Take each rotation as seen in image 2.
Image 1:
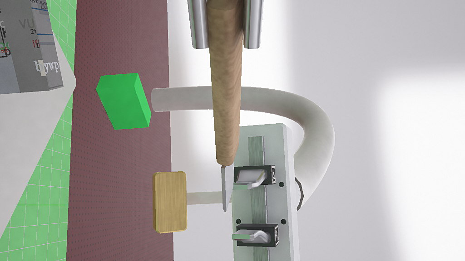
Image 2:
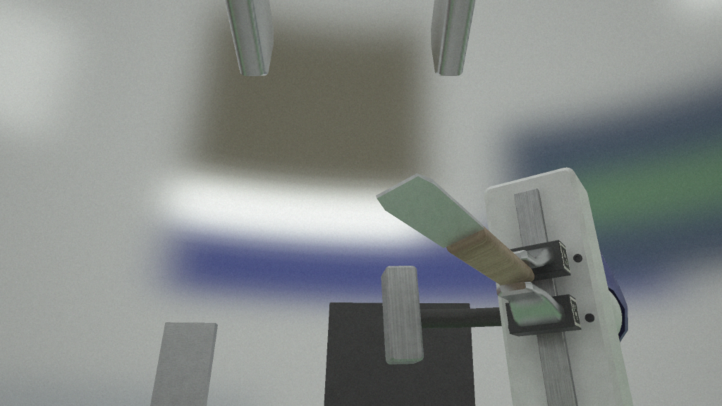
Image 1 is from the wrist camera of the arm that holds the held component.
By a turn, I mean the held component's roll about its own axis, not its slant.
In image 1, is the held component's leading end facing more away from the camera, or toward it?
Away

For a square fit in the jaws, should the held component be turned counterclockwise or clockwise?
Clockwise
